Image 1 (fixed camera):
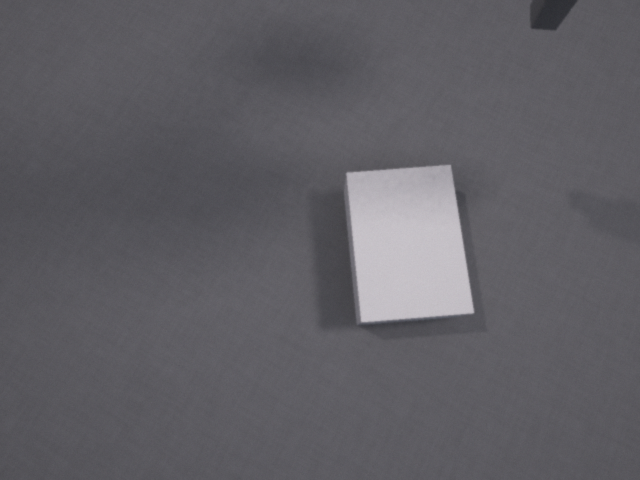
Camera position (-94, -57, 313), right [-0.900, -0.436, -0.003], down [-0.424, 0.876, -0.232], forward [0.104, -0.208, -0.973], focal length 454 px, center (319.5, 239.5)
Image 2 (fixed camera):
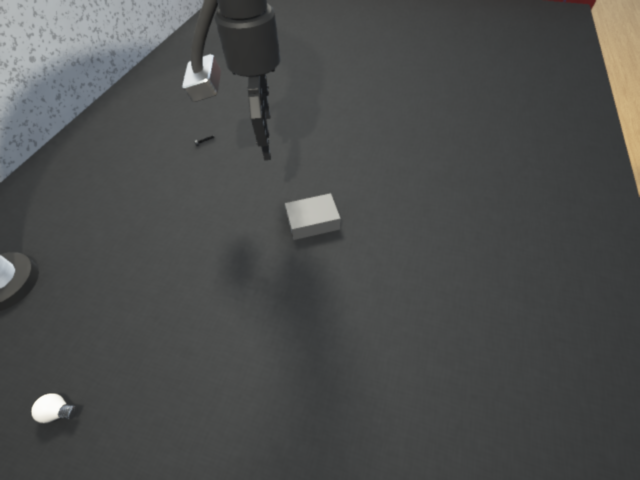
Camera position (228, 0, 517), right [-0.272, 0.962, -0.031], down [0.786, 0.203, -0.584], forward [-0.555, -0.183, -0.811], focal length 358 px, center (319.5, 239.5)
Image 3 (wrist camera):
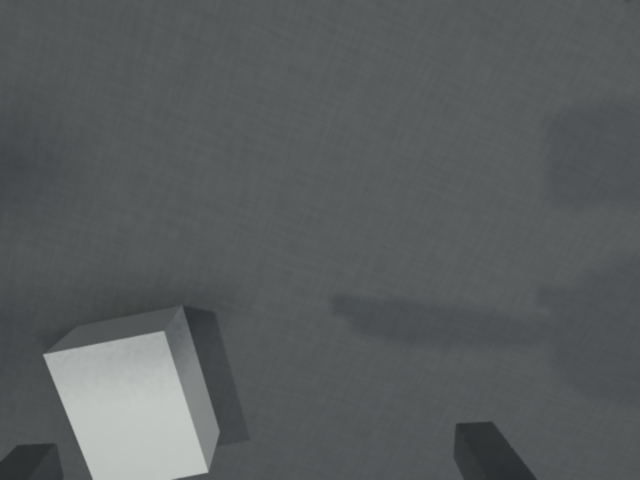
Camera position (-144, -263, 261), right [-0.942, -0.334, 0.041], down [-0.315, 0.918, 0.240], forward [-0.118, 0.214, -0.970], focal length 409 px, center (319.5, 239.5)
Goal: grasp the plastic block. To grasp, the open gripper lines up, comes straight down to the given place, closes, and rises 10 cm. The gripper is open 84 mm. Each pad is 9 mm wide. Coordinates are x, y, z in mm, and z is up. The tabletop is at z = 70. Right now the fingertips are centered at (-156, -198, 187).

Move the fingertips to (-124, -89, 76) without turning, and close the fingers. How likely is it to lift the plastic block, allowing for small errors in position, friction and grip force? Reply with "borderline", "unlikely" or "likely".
borderline

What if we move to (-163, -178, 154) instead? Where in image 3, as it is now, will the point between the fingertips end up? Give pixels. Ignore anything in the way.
(271, 430)

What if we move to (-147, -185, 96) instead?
(251, 316)

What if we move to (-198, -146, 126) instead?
(336, 471)

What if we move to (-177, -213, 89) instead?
(336, 272)
